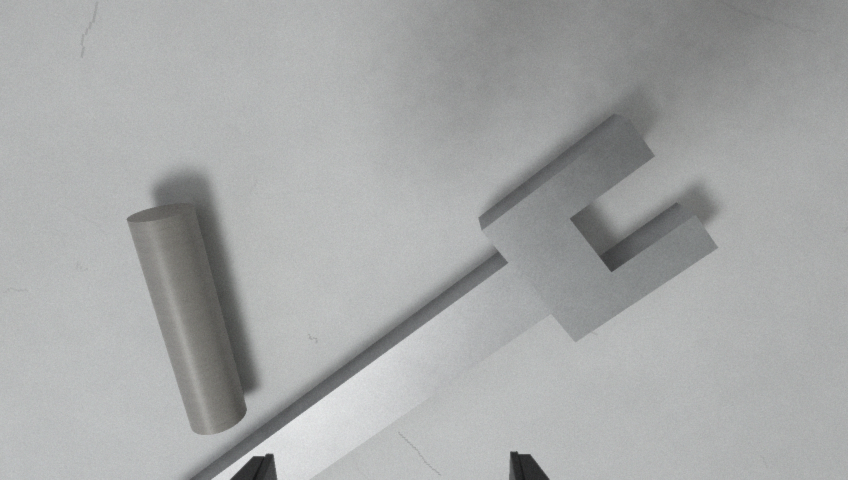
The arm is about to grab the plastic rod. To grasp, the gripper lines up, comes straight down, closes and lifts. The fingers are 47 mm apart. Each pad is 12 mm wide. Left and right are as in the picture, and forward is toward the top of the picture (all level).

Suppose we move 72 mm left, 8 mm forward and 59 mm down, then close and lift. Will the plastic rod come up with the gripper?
No
